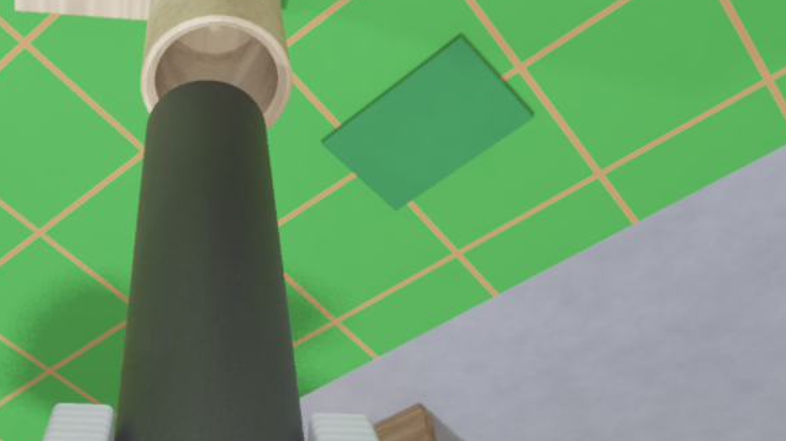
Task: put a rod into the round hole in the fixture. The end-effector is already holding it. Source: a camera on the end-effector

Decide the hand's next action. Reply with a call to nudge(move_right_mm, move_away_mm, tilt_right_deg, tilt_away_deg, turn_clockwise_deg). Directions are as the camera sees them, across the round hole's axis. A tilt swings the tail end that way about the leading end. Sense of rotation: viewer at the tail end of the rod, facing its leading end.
nudge(2.4, -5.3, 0, 2, 0)

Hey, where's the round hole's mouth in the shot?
(216, 86)

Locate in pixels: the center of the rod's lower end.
(205, 134)

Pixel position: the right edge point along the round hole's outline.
(278, 85)

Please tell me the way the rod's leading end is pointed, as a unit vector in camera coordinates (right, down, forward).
[0.03, -0.60, 0.80]

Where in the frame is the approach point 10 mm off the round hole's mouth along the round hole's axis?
(216, 109)

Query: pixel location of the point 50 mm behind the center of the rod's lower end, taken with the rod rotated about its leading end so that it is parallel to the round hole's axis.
(206, 293)

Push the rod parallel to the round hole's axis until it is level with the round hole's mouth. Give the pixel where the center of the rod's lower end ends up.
(205, 106)
